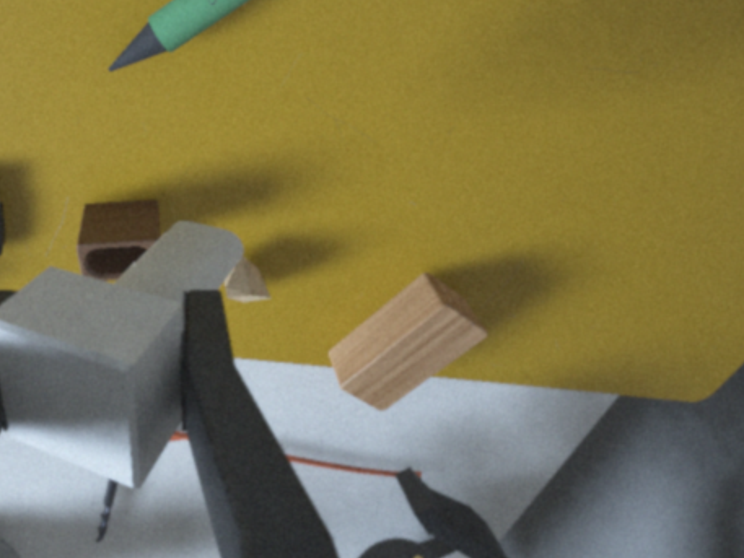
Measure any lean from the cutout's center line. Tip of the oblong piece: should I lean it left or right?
Left.

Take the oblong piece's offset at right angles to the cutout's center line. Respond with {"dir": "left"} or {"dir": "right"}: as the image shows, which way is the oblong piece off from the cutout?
{"dir": "right"}

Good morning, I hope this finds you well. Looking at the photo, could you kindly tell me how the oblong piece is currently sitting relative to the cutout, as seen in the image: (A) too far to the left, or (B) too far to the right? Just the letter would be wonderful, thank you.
B

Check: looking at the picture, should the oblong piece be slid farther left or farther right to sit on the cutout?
Farther left

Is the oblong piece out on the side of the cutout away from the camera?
No

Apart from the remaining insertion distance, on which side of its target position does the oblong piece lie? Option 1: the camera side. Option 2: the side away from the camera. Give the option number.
1

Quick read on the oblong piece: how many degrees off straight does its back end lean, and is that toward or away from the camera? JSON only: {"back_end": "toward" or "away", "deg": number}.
{"back_end": "toward", "deg": 4.9}

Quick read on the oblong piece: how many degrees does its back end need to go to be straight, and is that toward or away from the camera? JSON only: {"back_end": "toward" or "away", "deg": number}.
{"back_end": "away", "deg": 4.9}

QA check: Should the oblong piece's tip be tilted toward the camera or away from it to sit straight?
The tip should be tilted 4.9° toward the camera.
